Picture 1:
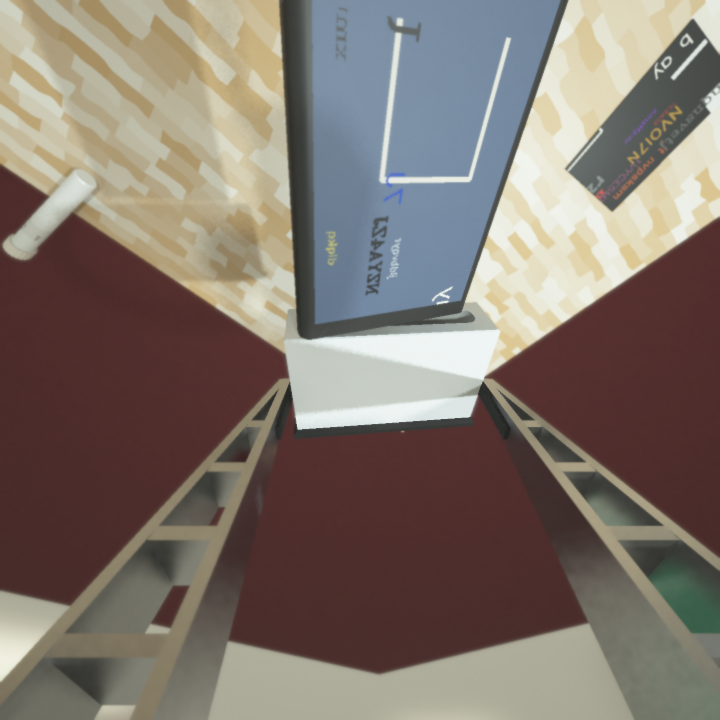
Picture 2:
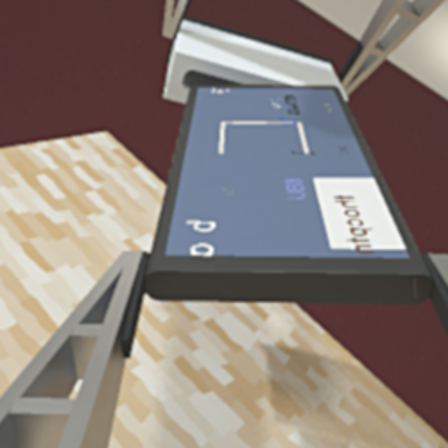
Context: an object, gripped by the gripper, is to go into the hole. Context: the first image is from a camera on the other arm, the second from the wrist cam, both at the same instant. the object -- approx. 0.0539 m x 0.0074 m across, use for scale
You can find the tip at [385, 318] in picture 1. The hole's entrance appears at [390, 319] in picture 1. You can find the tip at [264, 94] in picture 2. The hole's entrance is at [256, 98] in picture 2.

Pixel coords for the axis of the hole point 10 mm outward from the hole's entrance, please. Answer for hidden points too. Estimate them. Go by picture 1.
[392, 289]
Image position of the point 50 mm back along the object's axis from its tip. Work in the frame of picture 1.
[420, 109]
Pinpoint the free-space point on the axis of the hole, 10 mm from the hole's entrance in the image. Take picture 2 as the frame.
[258, 109]
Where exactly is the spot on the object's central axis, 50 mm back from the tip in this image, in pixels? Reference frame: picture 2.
[271, 150]
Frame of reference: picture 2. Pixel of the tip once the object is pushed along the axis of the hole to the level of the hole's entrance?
[264, 92]
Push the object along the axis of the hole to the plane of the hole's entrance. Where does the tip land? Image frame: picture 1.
[385, 324]
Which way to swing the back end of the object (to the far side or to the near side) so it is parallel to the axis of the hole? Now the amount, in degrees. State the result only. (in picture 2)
Far side, 4°
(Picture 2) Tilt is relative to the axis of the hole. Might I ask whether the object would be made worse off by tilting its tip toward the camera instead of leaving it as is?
No
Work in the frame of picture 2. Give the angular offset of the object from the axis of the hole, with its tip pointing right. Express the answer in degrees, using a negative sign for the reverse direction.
+2
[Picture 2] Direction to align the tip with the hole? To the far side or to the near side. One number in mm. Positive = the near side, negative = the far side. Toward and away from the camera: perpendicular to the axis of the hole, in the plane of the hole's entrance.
-1.7
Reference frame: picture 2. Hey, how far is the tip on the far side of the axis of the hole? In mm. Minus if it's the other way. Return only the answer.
-1.7
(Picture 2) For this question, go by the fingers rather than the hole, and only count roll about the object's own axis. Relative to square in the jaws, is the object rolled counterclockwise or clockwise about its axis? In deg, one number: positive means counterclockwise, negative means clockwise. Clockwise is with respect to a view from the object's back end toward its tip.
0
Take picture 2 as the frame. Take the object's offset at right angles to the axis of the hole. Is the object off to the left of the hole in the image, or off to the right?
It's off to the right.
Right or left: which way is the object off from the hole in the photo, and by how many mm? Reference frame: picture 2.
Right, 3.1 mm
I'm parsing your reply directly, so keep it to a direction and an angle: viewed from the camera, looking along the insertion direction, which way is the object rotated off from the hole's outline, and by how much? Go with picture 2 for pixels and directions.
counterclockwise 16°
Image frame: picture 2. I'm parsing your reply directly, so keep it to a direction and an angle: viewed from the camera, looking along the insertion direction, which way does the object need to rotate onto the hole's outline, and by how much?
clockwise 16°
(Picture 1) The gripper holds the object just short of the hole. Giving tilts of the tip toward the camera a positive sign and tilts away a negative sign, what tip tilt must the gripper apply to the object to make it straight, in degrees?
+2°
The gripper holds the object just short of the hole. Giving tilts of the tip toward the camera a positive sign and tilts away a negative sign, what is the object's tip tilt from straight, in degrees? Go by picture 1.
-2°
